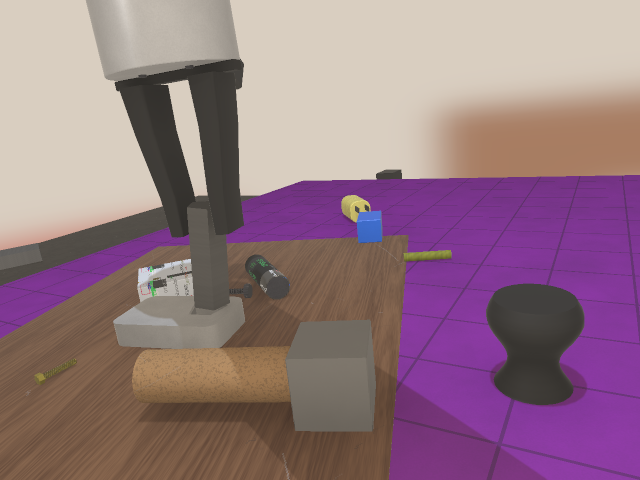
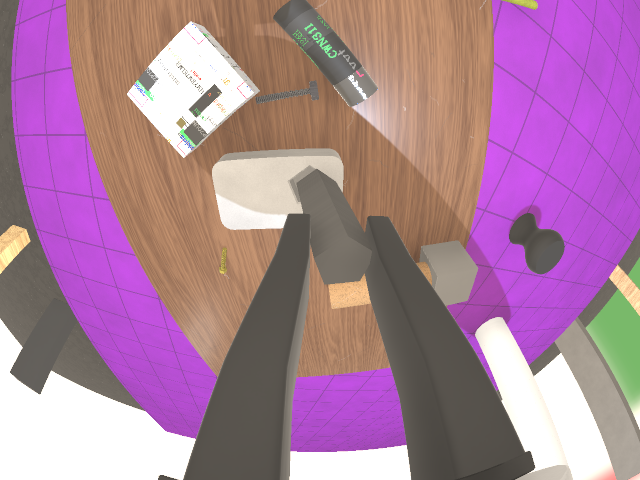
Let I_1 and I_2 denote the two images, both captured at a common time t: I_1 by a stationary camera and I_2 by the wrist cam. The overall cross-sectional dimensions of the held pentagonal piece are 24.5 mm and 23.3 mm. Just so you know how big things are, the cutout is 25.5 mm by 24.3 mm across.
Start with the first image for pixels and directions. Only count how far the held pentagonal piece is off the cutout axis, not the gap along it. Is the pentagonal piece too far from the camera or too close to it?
Too close to the camera, by 1.4 mm.
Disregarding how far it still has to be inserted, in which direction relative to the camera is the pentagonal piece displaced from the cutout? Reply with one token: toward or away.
toward
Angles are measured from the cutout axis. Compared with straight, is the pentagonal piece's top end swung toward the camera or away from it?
The top end is swung toward the camera.
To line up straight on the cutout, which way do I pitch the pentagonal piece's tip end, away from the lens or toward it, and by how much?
Toward the lens, 3.9°
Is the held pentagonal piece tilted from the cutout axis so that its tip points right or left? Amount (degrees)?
5.6° left
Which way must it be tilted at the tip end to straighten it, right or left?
right
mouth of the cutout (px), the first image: [207, 307]
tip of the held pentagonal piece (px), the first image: [211, 302]
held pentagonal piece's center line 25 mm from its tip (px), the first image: [209, 270]
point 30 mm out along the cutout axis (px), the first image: [200, 268]
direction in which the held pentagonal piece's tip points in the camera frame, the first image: [-0.01, 0.95, 0.31]
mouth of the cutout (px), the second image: [310, 187]
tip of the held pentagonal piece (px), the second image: [316, 188]
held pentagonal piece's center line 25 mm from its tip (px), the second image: [323, 207]
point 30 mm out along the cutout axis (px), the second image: [310, 209]
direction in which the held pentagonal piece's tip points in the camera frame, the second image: [-0.17, -0.57, 0.81]
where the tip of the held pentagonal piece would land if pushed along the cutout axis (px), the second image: [316, 186]
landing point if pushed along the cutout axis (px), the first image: [212, 307]
